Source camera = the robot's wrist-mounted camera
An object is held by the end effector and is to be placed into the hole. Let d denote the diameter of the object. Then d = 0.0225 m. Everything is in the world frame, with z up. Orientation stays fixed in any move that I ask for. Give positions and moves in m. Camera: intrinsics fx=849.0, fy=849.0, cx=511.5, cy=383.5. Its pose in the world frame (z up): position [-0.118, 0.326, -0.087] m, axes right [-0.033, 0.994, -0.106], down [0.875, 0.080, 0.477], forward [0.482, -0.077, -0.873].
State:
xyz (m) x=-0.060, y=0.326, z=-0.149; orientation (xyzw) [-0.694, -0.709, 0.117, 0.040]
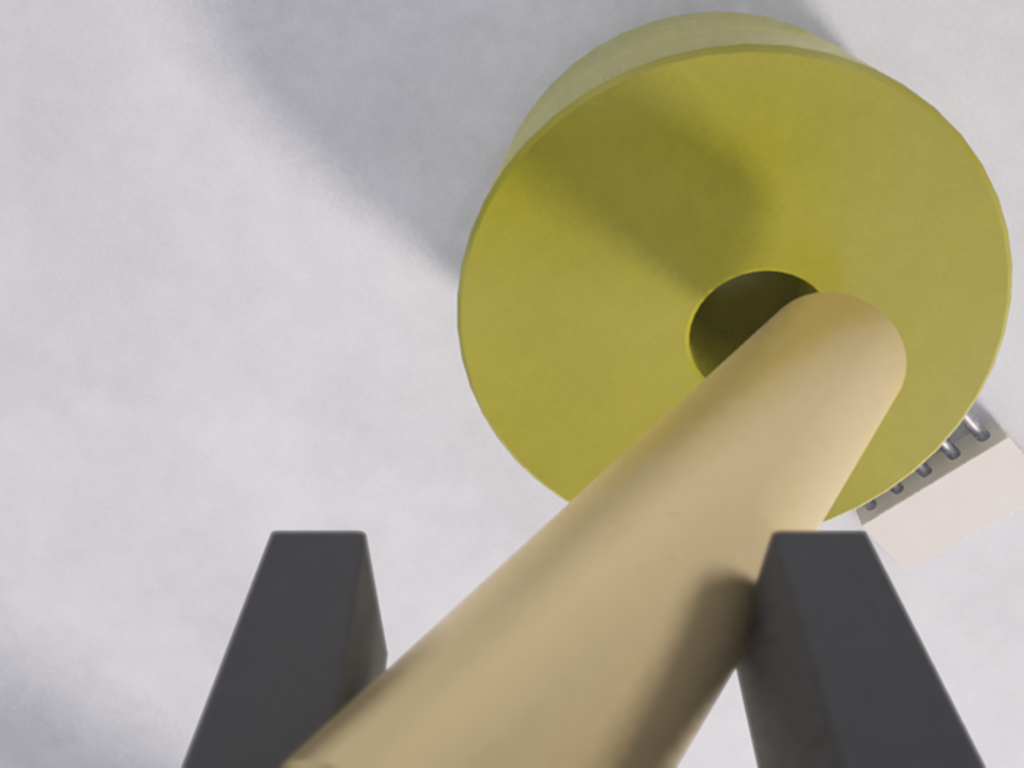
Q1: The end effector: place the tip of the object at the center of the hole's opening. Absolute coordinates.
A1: x=-0.056, y=0.317, z=-0.161

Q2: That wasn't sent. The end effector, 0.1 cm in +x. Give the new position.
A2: x=-0.059, y=0.326, z=-0.149
